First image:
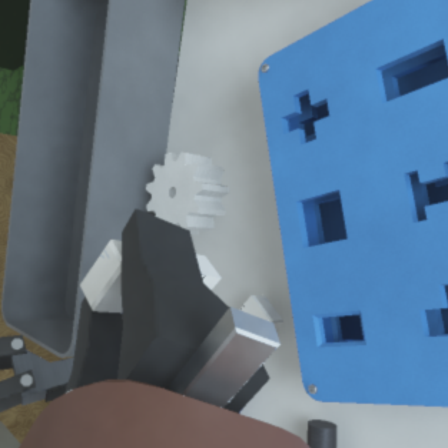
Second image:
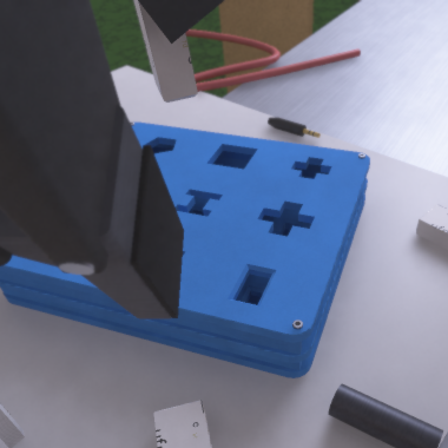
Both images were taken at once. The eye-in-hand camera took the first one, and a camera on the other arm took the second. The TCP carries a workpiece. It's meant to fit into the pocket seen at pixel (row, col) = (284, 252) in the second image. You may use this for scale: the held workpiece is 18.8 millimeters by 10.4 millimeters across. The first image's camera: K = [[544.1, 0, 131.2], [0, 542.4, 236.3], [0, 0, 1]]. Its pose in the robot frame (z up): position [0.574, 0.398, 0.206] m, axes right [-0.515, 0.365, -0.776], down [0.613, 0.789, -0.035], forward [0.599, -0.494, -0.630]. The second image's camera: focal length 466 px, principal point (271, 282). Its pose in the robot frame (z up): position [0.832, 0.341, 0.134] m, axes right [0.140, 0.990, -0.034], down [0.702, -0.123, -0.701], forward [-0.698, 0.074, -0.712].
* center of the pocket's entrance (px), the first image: (338, 329)
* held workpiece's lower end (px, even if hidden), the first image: (198, 287)
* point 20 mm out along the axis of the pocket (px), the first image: (311, 333)
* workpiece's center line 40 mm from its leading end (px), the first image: (106, 275)
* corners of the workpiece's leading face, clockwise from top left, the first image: (206, 260), (220, 278), (190, 313), (179, 295)
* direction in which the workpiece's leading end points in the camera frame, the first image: [0.75, 0.14, 0.65]
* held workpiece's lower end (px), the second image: (176, 91)
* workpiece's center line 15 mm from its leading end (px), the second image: (164, 39)
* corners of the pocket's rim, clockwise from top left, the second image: (248, 266), (272, 271), (257, 302), (232, 297)
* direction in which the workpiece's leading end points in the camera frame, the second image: [0.11, 0.75, 0.65]
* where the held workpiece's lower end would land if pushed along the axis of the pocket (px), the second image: (209, 275)
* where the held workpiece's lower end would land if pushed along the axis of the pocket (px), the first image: (330, 282)
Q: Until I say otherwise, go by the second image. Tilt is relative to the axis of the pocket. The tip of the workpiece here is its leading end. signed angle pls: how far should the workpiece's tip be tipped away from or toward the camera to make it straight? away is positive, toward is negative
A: +5.3°
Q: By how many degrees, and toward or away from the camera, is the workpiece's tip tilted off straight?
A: 5.3 degrees, toward the camera.
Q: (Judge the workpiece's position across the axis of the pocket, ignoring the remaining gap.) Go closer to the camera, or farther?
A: Closer.
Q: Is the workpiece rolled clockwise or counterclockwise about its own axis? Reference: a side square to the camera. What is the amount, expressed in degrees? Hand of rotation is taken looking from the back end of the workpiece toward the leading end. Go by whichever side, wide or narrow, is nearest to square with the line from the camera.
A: counterclockwise, 5.3°
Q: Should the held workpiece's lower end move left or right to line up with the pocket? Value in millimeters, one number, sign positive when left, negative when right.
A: -17.9
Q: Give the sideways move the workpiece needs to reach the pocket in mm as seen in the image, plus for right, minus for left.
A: +17.9 mm
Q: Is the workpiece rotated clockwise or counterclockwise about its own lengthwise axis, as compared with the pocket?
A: counterclockwise
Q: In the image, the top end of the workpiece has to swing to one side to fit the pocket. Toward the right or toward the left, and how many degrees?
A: Toward the right, 3.6°
